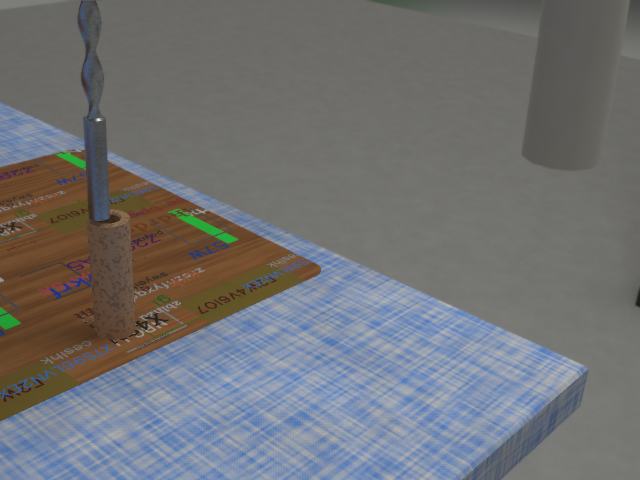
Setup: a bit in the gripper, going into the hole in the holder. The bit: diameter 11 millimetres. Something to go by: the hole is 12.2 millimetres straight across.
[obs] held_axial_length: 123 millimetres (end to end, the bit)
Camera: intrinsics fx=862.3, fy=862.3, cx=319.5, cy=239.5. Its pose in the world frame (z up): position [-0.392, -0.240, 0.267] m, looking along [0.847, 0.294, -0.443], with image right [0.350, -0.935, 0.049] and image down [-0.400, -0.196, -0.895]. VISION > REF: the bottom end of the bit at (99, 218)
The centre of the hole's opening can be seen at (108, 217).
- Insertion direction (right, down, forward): [-0.05, 0.90, 0.44]
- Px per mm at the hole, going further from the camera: 0.8
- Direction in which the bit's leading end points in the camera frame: [-0.06, 0.91, 0.41]
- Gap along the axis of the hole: 1.9 mm
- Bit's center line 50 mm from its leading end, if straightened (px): (93, 127)
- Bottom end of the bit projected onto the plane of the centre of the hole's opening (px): (99, 221)
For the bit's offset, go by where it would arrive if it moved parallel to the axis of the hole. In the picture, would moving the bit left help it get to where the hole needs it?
No
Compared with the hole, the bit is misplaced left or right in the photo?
Left
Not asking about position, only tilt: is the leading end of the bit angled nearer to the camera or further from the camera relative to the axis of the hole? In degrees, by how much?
Nearer, 2°
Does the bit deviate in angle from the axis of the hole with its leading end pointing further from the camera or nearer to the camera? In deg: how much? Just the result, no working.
Nearer, 2°
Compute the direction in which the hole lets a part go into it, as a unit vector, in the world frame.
[0.00, 0.00, -1.00]
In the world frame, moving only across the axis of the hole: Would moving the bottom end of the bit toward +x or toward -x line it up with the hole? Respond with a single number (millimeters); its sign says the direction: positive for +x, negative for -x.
6.1
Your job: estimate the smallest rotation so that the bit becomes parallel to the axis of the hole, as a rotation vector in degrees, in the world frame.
[0, -2, 0]
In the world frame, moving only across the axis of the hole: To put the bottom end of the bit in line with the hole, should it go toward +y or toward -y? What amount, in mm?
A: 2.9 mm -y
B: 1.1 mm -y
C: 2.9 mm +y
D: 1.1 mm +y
B
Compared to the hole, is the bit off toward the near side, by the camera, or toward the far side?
Toward the near side, 4.4 mm.
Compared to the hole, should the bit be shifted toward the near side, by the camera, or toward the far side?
Toward the far side, 4.4 mm.
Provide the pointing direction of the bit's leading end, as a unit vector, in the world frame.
[-0.04, -0.01, -1.00]
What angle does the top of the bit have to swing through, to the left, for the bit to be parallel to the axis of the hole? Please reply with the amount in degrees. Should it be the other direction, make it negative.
1
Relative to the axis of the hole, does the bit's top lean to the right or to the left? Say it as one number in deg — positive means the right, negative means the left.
1
